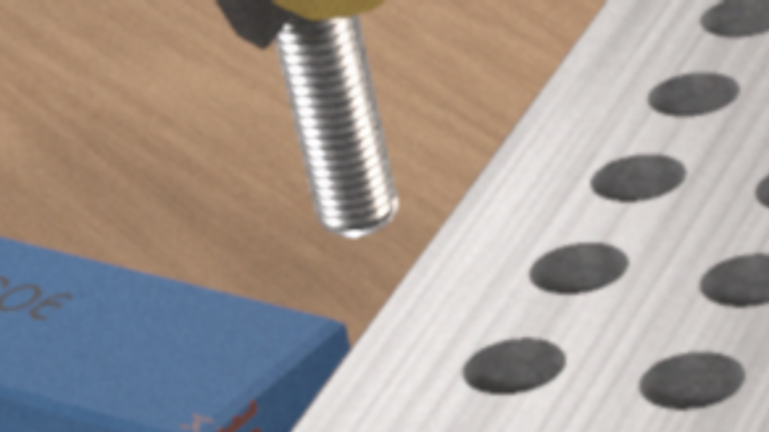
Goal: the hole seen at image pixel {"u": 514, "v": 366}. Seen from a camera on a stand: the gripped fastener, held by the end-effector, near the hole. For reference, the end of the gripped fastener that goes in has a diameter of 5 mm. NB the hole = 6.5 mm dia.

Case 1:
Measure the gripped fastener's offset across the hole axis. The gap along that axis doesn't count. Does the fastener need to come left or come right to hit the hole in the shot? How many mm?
Right, 7 mm
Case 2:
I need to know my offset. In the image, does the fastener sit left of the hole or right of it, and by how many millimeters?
Left of it, 7 mm
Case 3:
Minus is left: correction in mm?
7 mm
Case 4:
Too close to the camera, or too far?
Too far.
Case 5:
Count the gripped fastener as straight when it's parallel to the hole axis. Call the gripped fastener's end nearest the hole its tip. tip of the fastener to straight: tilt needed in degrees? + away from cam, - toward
-15.4°
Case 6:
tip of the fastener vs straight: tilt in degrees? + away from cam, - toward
+15.4°
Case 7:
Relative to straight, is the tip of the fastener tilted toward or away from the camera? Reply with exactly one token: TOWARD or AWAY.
AWAY
